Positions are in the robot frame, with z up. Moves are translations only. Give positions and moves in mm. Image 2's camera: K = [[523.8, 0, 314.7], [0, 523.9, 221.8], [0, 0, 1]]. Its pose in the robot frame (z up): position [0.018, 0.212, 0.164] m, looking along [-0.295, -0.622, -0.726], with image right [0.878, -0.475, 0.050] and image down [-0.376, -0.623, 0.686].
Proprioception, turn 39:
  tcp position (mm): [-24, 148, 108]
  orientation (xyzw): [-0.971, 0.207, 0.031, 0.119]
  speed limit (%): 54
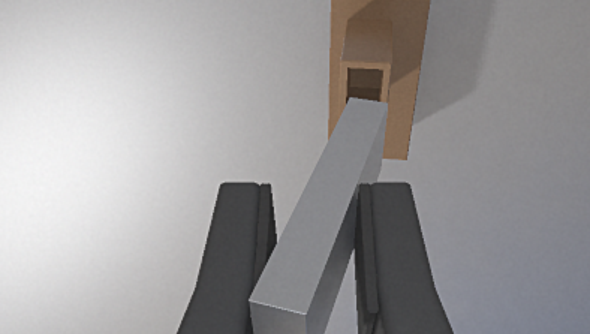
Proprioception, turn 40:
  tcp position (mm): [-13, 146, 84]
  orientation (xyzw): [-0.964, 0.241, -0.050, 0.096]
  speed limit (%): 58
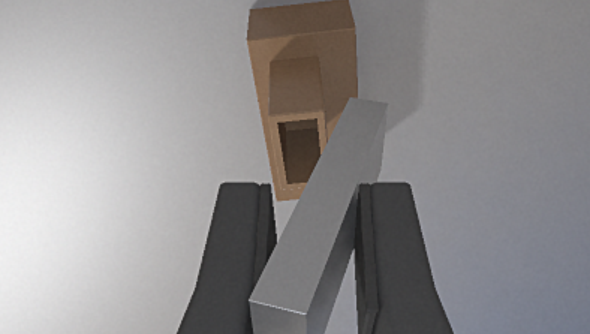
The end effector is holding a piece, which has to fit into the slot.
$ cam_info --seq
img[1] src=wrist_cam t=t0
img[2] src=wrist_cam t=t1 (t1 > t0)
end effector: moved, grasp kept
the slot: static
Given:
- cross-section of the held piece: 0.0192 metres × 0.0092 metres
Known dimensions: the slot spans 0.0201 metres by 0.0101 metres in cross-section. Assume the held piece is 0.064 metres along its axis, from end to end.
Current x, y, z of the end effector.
[-13, 146, 84]
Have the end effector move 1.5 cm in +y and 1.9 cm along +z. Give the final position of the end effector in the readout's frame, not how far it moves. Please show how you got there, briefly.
Now at [-13, 146, 84]
Move by [0, 15, 19]
x: -13 + 0 = -13
y: 146 + 15 = 161
z: 84 + 19 = 103
Final answer: [-13, 161, 103]
